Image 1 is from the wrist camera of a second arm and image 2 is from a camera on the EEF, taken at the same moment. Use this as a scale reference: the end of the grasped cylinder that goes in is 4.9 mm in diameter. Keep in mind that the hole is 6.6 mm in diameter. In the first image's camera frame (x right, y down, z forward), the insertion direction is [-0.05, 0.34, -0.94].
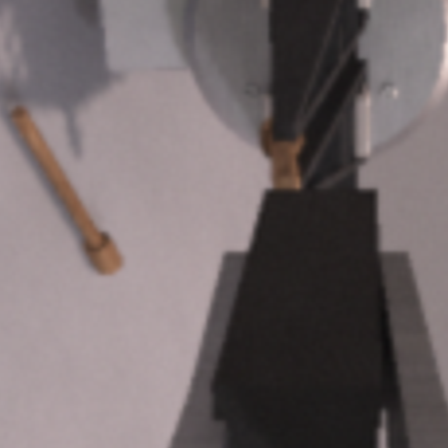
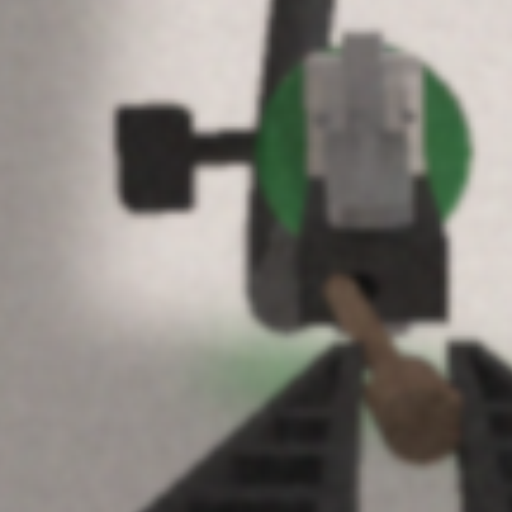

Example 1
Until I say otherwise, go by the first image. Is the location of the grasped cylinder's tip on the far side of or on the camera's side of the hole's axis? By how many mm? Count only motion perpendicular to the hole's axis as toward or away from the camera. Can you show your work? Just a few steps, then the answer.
The first image: tip at (286, 186), hole at (326, 263)
The second image: tip at (339, 289), hole at (361, 288)
Let g be the gap along the axis, d the offset away from the first image's camera, and s the offset to the right in the first image
s ≈ -8.3 mm
In the first image it looks 12.2 mm out along the axis: 0.36 g - 0.93 d - 0.06 s = 12.2
In the second image it looks -3.6 mm across the axis (right is positive): 0.99 d + 0.16 s = -3.6
Solving: g = 26.6 mm, d = -2.3 mm
=> 2.3 mm to the camera's side
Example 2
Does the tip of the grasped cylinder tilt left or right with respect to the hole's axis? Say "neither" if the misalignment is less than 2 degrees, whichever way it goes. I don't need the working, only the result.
right
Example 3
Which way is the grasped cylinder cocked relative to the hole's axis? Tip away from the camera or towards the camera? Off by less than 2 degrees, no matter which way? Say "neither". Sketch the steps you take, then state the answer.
Tip at (286, 186)
50 mm back along its center line: (281, 146)
If it were straight, that would be at (302, 113)
The difference has a component of 35.1 px away from the camera
At about 4.64 px/mm, that's 35.1 / 4.64 = 7.6 mm
Its back end leans asin(7.6 / 50) = 9° that way, so its tip points towards the camera
=> towards
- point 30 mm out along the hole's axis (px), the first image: (332, 200)
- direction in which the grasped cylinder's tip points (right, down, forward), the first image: [0.04, 0.21, -0.98]
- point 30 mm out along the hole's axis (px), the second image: (362, 342)
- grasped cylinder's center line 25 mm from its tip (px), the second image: (361, 324)
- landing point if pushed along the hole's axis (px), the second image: (340, 248)
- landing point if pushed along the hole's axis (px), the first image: (274, 240)
